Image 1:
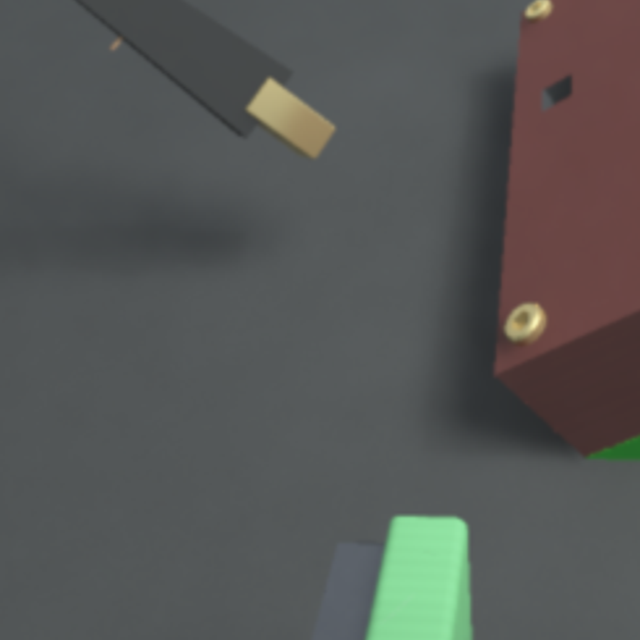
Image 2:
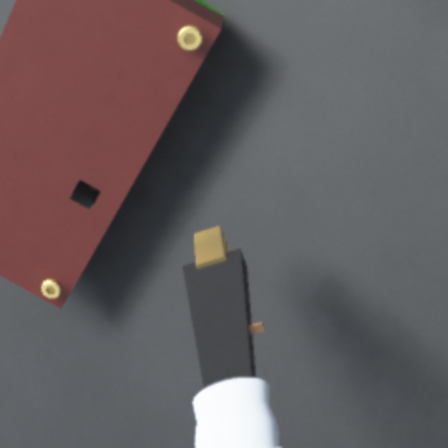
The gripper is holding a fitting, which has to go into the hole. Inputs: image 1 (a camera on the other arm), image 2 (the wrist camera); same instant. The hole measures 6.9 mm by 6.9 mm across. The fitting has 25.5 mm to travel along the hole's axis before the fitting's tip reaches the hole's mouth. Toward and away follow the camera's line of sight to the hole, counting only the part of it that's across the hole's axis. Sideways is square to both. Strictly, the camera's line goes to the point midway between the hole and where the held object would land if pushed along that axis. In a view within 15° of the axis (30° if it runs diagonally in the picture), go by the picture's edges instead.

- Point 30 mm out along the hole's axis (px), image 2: [53, 246]
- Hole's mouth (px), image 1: [556, 92]
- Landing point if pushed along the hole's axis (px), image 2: [217, 195]
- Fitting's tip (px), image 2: [211, 241]
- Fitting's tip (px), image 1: [318, 142]
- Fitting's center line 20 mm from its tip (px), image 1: [223, 72]

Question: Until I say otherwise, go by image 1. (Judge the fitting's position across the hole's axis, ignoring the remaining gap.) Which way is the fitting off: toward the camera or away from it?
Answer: Toward the camera, 1.1 mm.

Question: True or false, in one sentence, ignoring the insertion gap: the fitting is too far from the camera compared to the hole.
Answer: False, it is not too far from the camera.

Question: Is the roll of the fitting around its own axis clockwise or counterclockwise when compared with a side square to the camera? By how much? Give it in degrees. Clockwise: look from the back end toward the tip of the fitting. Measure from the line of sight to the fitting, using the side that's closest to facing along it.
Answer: Can't tell exactly from this view: somewhere between 4° counterclockwise and 36° counterclockwise. I'd look again from closer, or from another side.
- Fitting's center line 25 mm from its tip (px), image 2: [219, 303]
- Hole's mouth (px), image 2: [85, 194]

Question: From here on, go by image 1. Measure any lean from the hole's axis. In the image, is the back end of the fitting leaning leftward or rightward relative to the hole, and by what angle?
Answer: Leftward, 7°

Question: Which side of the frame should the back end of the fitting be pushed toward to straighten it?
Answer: Right
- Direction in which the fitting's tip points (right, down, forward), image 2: [0.06, -0.34, 0.94]
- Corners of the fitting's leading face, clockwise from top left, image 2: [193, 233], [220, 224], [229, 248], [202, 256]
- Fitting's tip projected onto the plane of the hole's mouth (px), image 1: [414, 234]

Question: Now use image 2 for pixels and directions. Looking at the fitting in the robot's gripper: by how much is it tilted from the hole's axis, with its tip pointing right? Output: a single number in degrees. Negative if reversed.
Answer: -6

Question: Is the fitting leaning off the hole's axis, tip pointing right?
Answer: No
